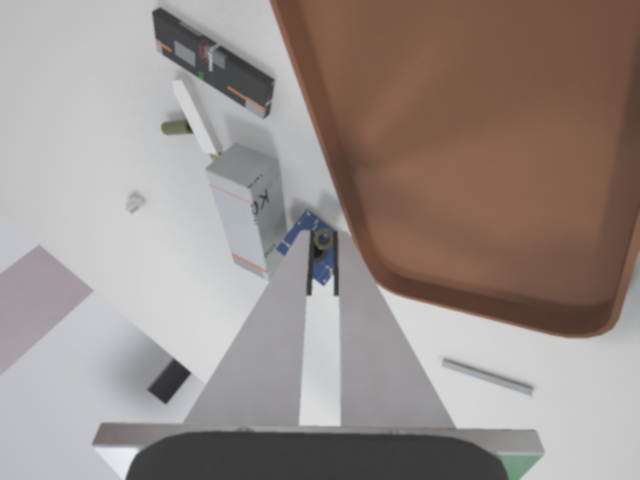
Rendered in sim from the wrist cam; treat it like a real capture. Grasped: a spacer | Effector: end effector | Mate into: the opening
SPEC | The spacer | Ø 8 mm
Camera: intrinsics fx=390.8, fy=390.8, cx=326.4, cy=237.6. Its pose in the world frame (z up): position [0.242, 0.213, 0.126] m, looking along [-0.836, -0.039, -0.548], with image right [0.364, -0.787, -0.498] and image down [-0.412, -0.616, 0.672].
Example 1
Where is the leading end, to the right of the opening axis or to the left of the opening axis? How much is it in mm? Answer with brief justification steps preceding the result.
Leading end at [323, 237], opening at [315, 250]
Gap along the axis ≈ 15.7 mm
Pushed straight in, it lands at [324, 235]
Its miss has a component of 8.9 px to the right
Scale that way ≈ 1.97 px/mm
Offset = 8.9 / 1.97 = 4.5 mm
Final answer: 4.5 mm right
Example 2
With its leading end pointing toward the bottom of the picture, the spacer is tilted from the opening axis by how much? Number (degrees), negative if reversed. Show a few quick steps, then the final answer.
Leading end at [323, 237]
20 mm back along its center line: [323, 239]
If it were straight, that would be at [323, 239]
The difference has a component of 0.7 px toward the top of the picture
At about 2.4 px/mm, that's 0.7 / 2.4 = 0.3 mm
Its back end leans asin(0.3 / 20) = 1° that way, so its leading end points toward the bottom of the picture
Final answer: 1
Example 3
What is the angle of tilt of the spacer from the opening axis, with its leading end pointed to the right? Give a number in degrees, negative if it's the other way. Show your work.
Leading end at [323, 237]
20 mm back along its center line: [323, 239]
If it were straight, that would be at [323, 239]
The difference has a component of 0.1 px to the right
At about 2.4 px/mm, that's 0.1 / 2.4 = 0.0 mm
Its back end leans asin(0.0 / 20) = 0° that way
Final answer: 0
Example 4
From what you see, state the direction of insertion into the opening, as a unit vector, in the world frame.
[-0.81, 0.00, -0.58]
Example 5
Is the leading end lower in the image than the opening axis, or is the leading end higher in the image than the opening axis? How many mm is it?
7.4 mm higher
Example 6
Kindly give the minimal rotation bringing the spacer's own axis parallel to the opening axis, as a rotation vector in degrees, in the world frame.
[0, -1, 0]
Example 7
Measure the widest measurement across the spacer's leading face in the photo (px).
17
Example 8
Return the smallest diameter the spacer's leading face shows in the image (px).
17
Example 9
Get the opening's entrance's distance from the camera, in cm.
19.9 cm
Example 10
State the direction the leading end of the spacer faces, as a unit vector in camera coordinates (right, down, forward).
[-0.01, -0.04, 1.00]
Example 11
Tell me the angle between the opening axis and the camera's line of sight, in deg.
5
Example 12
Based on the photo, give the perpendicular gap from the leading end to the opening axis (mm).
8.7
